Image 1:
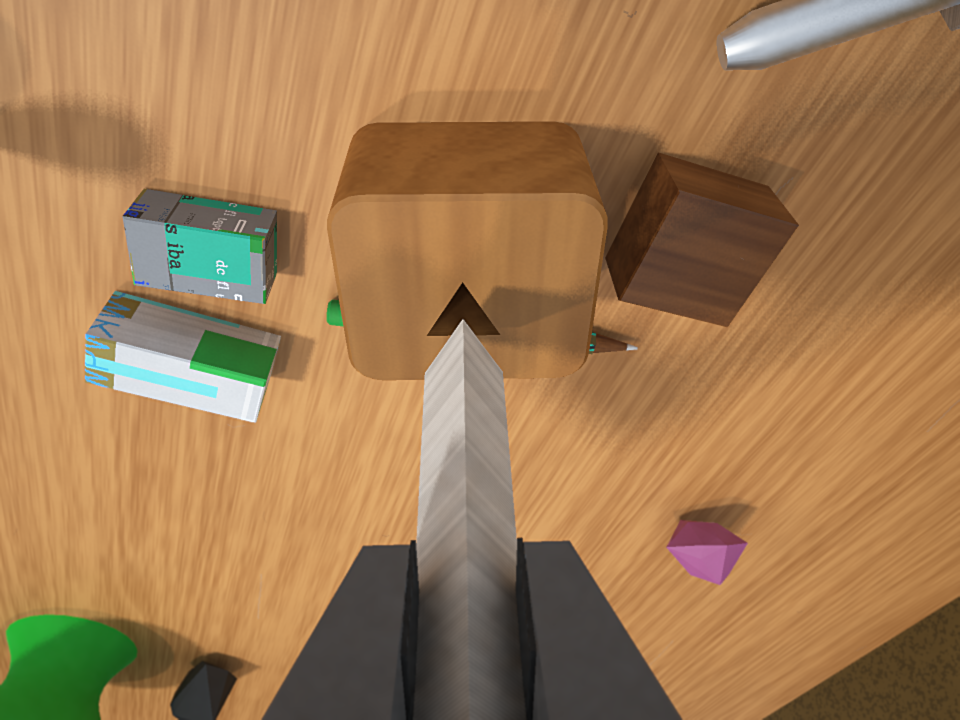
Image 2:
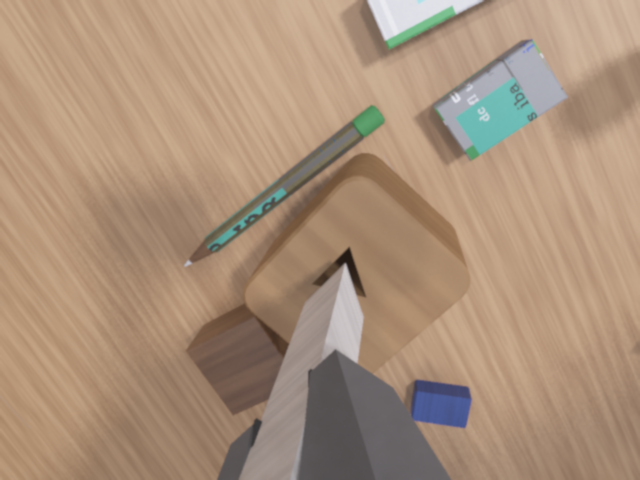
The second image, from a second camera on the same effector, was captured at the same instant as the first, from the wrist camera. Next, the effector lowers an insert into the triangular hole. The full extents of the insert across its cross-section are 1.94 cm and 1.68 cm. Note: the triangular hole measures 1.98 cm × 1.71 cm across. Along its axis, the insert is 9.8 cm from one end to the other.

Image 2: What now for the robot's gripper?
It's lined up and straight, so guide it straight in.
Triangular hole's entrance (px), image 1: (463, 318)
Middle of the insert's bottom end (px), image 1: (463, 355)
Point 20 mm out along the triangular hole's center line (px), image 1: (463, 369)
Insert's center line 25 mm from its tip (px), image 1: (464, 431)
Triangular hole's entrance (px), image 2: (342, 276)
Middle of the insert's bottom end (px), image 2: (337, 294)
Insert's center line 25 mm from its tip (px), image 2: (327, 333)
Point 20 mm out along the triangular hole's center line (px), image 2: (336, 301)
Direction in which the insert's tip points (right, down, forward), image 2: [0.14, -0.33, 0.93]
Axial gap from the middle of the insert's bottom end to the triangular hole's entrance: 14.7 mm
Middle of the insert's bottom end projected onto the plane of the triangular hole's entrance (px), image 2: (342, 276)
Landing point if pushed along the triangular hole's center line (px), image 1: (463, 318)
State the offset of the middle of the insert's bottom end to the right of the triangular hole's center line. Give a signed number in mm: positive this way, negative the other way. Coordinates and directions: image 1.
0.0
